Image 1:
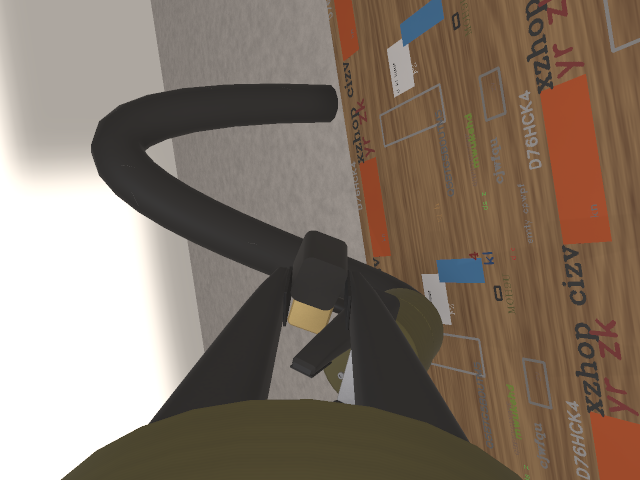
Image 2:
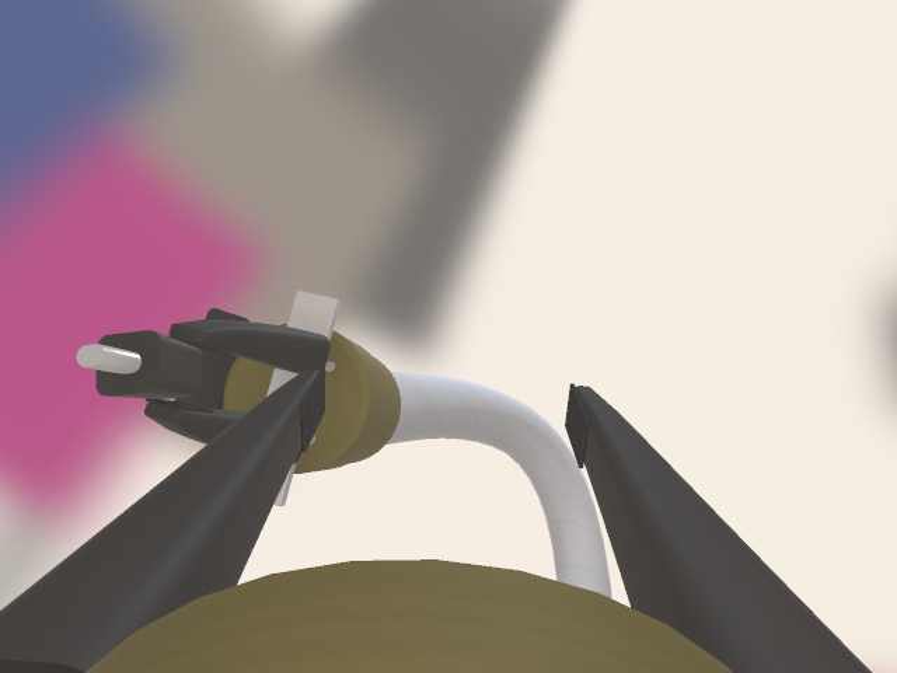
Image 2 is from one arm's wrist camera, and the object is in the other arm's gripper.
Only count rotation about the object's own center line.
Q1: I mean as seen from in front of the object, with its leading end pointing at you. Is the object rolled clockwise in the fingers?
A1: no
